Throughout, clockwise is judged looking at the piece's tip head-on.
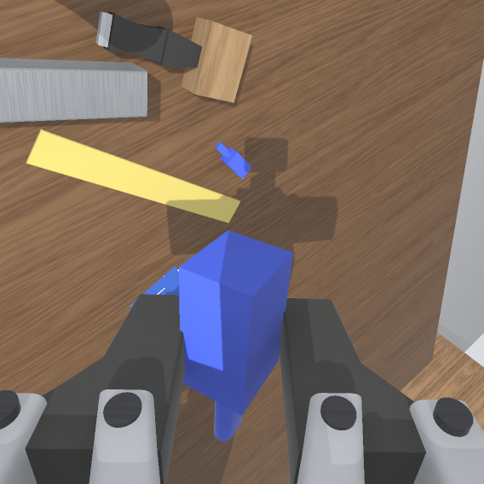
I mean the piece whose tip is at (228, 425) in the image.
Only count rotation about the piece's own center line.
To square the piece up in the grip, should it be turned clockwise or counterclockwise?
clockwise

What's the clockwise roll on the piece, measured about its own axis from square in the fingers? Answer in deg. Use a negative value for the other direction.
-30
